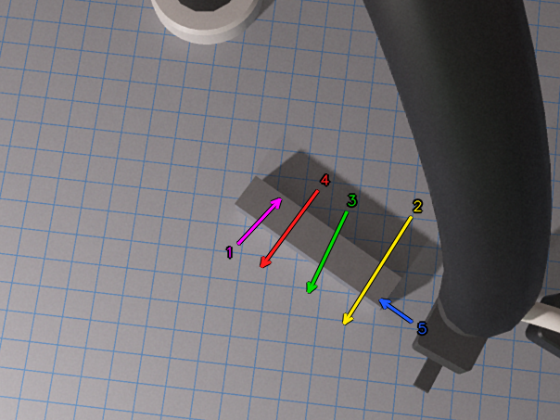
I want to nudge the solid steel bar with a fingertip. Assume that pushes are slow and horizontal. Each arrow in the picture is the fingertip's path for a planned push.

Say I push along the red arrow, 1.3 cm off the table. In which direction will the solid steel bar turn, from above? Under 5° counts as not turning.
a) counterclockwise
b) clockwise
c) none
a
